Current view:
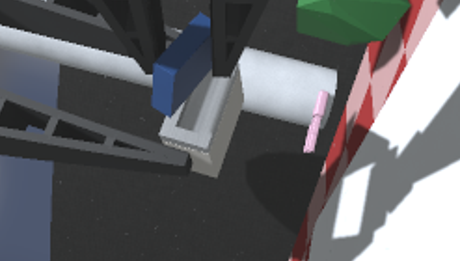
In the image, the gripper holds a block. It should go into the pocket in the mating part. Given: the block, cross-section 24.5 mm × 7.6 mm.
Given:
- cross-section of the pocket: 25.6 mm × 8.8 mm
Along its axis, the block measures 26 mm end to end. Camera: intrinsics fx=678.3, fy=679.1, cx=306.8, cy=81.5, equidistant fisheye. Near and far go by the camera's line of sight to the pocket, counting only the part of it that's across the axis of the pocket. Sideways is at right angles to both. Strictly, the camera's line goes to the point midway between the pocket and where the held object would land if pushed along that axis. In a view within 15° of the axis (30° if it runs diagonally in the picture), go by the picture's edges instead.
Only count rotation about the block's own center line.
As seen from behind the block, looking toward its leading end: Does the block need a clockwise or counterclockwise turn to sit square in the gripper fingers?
counterclockwise
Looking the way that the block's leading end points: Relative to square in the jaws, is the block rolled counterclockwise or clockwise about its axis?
clockwise
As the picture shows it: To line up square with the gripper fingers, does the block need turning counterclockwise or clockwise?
counterclockwise
